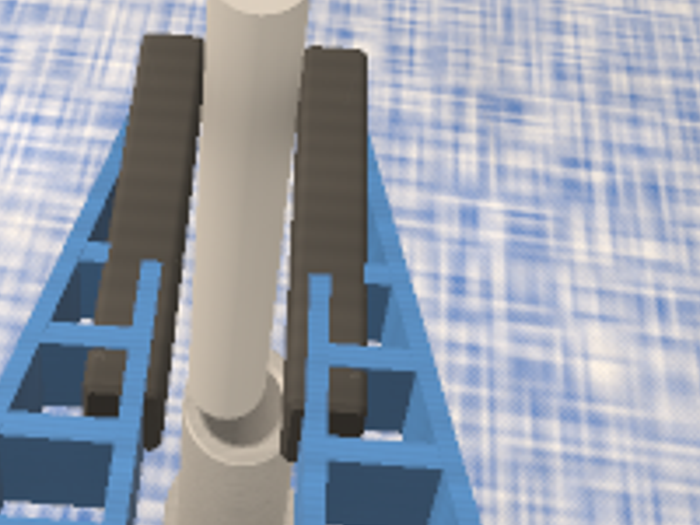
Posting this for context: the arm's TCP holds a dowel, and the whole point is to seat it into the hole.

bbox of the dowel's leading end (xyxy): [188, 337, 266, 419]
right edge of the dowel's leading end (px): (266, 380)
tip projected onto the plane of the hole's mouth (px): (225, 404)

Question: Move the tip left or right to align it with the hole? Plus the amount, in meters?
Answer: right, 0.0023 m

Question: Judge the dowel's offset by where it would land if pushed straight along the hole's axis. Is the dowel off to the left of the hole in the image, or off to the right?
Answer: It's off to the left.

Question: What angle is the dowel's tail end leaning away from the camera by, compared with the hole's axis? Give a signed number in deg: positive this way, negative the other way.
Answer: 0
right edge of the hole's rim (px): (282, 403)
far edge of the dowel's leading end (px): (231, 337)
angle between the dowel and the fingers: 90°
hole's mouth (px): (242, 399)
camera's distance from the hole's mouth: 21.1 cm
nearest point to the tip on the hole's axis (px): (245, 372)
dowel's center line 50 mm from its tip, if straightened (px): (247, 147)
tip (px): (227, 377)
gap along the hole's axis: 0.0071 m

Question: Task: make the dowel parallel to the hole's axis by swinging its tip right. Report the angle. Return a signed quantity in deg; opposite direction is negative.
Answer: 0
